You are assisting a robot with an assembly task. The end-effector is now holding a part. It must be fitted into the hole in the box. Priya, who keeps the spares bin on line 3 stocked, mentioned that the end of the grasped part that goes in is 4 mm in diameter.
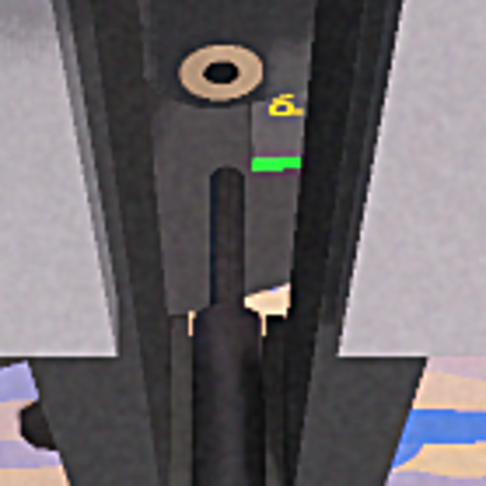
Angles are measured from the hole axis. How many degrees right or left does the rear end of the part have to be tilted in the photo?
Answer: 3° right.

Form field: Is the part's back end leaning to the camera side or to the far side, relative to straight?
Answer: The back end leans 6° to the far side.
